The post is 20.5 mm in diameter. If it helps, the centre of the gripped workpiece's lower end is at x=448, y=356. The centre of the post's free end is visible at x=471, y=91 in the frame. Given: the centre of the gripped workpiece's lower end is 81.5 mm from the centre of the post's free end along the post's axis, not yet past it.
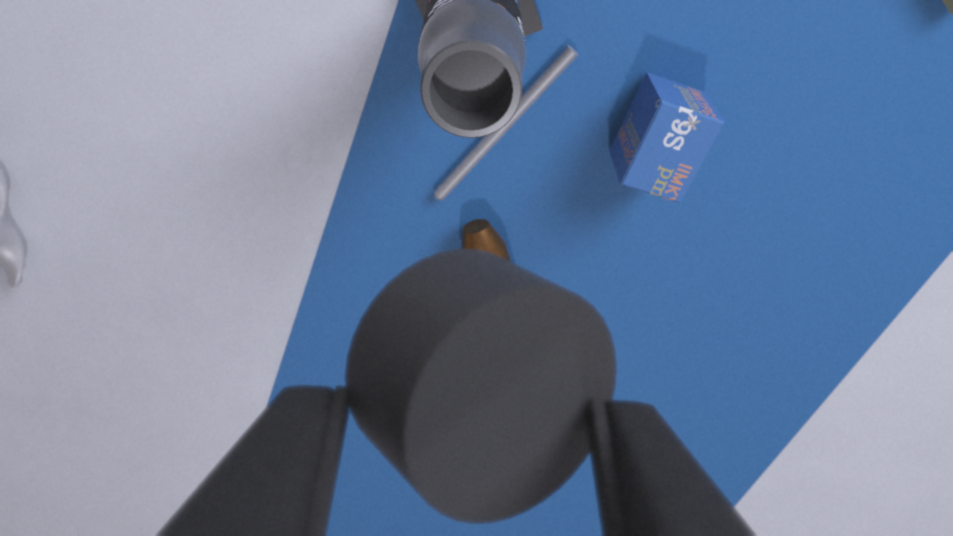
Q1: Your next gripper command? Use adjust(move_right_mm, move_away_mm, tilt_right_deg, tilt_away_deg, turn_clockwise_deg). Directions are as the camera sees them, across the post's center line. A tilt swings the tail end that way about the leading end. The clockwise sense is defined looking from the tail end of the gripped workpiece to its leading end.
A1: adjust(1.9, -0.7, -31, 16, 0)

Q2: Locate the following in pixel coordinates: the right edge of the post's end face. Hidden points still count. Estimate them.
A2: x=520, y=93

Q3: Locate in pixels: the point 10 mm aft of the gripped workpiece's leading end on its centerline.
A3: x=497, y=392

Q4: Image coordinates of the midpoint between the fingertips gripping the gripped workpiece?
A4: x=469, y=404

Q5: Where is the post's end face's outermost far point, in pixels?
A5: x=469, y=136

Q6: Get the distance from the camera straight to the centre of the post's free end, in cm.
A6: 16.1 cm

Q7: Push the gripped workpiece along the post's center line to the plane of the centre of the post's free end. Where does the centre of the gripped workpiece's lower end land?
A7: x=461, y=94

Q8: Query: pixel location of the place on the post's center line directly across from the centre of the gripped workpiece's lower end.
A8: x=465, y=352

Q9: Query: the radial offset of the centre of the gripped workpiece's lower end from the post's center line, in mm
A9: 2.1 mm
